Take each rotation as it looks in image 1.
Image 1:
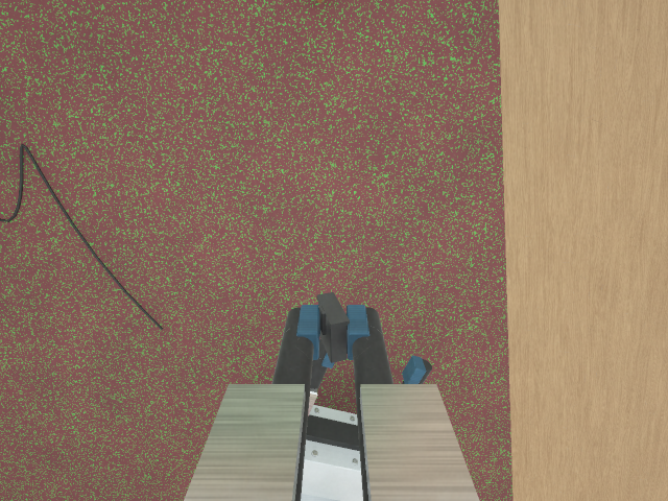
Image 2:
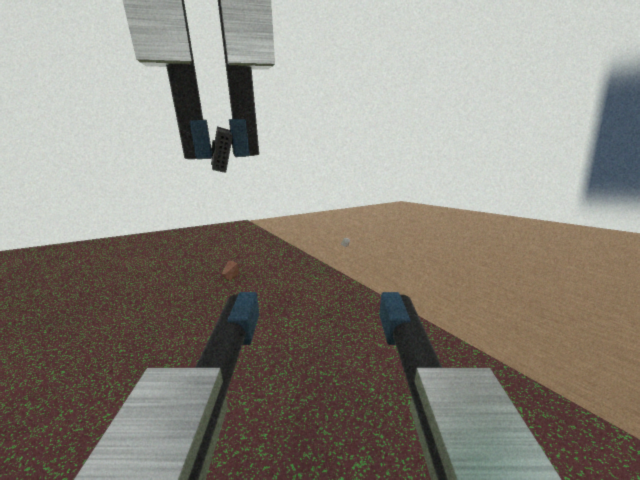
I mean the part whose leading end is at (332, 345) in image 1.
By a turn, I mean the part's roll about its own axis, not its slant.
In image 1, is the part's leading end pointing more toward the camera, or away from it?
away
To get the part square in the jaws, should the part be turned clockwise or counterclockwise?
clockwise
